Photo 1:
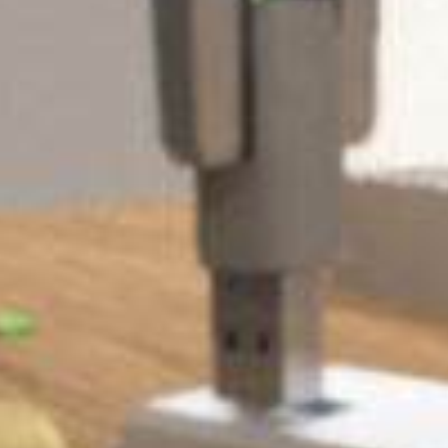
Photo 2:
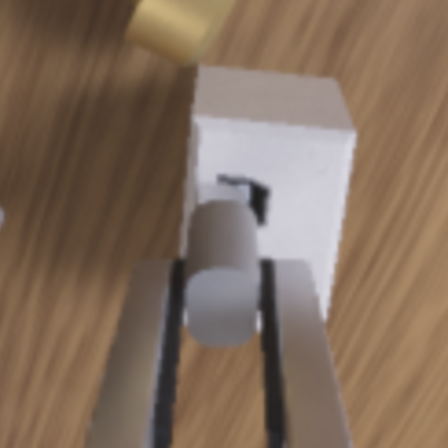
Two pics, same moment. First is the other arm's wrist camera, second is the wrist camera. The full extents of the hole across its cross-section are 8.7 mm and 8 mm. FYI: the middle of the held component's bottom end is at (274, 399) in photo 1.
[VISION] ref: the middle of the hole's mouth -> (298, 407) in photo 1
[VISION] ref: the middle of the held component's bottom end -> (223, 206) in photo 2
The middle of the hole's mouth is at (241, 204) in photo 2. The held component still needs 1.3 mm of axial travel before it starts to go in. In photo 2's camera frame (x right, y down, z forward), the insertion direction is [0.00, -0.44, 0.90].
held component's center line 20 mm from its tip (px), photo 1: (268, 173)
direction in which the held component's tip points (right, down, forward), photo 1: [0.05, 0.98, 0.21]
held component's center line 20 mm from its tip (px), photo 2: (222, 260)
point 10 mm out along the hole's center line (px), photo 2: (242, 230)
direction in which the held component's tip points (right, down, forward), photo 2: [-0.01, -0.43, 0.90]
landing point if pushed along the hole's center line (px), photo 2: (223, 203)
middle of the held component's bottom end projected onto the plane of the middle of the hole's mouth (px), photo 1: (275, 413)
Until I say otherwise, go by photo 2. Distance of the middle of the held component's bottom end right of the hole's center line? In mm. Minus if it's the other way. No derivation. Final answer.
-3.1
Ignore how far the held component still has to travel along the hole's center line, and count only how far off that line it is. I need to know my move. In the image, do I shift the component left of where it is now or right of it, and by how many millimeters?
Right of it, 3.1 mm
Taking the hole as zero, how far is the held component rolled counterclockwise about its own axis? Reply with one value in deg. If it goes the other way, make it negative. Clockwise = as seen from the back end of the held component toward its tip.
6
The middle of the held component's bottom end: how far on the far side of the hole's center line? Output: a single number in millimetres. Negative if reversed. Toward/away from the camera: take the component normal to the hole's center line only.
-0.2
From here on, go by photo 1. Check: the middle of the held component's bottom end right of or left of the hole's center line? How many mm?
2.1 mm left
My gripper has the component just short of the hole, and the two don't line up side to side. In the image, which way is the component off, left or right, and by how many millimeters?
Left, 2.1 mm
